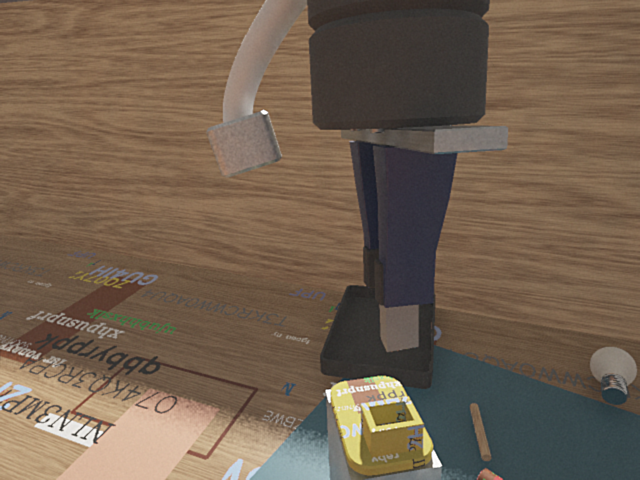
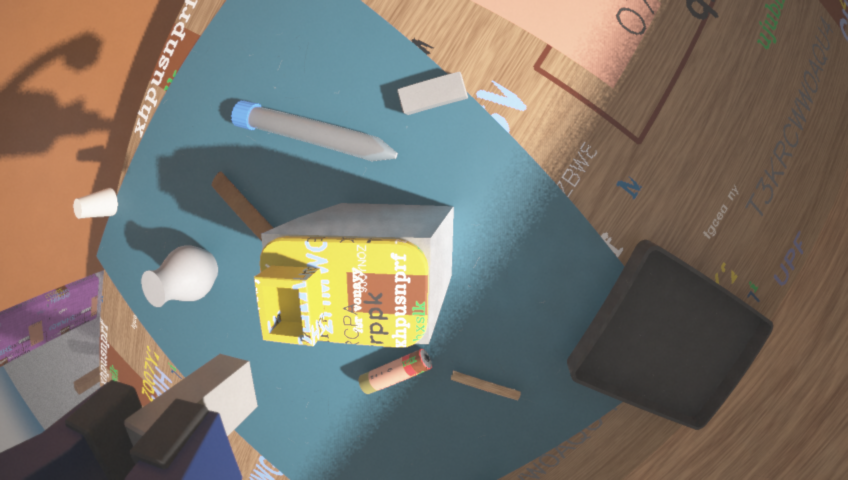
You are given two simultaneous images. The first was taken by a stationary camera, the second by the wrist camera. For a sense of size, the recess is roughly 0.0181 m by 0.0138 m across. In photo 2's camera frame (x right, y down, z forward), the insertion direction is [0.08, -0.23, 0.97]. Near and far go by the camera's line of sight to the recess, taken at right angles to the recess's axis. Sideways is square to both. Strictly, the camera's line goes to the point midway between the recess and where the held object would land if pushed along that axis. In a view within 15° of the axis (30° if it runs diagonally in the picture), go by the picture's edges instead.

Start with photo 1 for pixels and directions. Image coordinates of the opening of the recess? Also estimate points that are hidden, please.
(390, 413)
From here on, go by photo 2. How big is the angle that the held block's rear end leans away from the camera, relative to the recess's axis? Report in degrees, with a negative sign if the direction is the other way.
2.2
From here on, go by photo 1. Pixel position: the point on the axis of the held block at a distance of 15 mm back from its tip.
(398, 315)
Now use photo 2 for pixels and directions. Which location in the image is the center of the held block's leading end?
(239, 379)
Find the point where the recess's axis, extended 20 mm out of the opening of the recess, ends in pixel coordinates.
(256, 338)
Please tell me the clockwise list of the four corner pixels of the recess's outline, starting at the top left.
(262, 286), (298, 288), (304, 337), (268, 333)
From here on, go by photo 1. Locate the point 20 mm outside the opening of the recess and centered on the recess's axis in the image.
(390, 376)
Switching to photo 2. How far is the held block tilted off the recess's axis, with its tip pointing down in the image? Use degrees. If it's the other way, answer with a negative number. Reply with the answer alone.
5.9
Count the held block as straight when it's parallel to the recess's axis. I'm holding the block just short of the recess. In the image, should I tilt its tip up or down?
Up
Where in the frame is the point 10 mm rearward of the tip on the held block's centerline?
(217, 397)
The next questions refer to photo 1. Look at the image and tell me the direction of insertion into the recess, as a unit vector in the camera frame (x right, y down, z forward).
[0.05, 0.95, 0.31]
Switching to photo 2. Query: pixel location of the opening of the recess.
(282, 312)
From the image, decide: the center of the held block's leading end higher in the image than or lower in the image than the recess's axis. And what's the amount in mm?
Lower, 4.5 mm
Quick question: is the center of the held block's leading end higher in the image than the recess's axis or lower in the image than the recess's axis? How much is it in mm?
Lower, 4.5 mm
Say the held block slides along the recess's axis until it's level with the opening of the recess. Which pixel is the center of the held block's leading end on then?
(288, 325)
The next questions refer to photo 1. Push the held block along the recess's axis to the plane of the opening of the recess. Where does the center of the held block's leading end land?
(399, 409)
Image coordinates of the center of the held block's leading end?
(399, 343)
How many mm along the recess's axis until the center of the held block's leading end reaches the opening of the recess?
34.9 mm
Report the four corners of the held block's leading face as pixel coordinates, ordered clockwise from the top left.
(382, 340), (409, 335), (416, 347), (388, 352)
